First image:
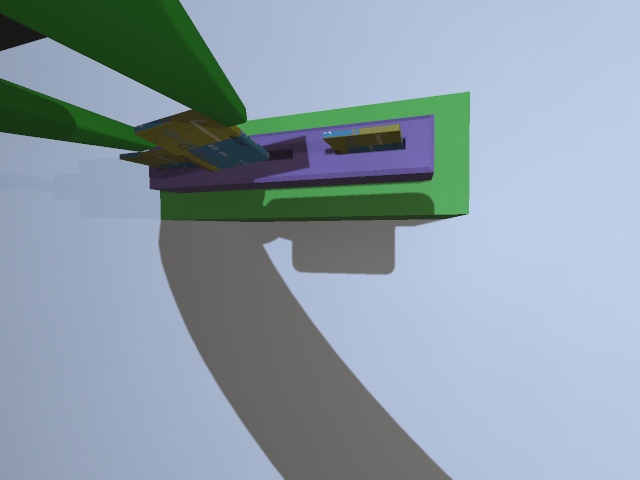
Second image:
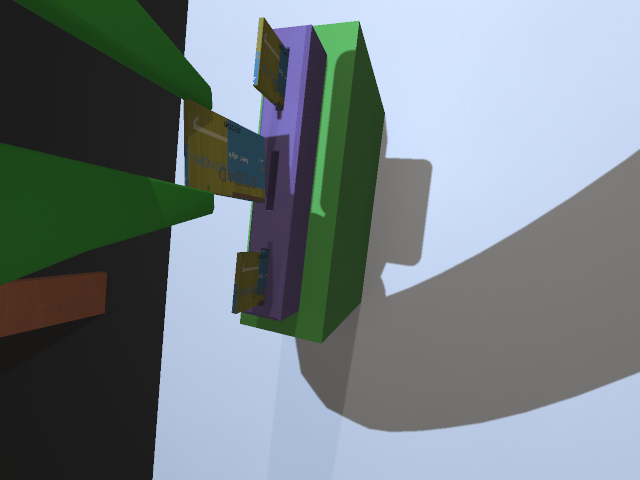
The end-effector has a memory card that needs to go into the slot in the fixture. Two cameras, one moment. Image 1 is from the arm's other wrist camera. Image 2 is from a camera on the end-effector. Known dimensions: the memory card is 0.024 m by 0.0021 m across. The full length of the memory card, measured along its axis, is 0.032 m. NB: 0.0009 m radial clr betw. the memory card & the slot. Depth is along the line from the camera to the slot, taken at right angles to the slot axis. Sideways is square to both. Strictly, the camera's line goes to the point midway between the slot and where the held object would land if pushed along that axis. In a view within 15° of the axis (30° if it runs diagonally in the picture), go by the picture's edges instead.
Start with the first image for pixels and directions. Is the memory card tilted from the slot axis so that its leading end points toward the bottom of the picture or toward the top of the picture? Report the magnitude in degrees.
down, 8°
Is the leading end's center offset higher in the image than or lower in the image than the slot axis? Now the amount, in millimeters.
lower, 5.9 mm
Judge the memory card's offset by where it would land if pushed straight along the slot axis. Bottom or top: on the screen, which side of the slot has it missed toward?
bottom
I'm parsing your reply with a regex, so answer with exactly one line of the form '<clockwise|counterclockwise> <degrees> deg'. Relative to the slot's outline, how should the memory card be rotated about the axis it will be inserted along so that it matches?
clockwise 7 deg
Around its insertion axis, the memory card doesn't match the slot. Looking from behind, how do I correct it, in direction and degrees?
Clockwise by 7°
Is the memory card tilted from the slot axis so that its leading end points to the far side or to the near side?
near side
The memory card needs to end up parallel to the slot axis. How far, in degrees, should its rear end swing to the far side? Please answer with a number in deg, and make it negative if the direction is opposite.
-4
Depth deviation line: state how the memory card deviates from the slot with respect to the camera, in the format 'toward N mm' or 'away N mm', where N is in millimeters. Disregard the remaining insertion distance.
toward 3.0 mm
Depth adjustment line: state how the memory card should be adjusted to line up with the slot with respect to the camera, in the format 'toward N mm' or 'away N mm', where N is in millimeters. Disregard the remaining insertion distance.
away 3.0 mm
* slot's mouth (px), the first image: [263, 156]
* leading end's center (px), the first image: [239, 163]
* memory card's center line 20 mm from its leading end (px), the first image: [201, 139]
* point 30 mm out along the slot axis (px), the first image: [218, 135]
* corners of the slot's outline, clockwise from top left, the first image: [236, 153], [292, 148], [292, 158], [236, 162]
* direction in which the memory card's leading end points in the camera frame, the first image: [0.32, 0.13, 0.94]
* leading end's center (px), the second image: [263, 170]
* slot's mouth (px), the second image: [271, 180]
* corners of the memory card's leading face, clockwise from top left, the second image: [260, 138], [265, 137], [265, 202], [261, 203]
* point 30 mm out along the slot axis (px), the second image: [228, 163]
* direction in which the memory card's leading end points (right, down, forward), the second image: [0.45, -0.02, 0.89]
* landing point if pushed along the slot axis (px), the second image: [285, 180]
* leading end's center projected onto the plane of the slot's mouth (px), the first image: [264, 172]
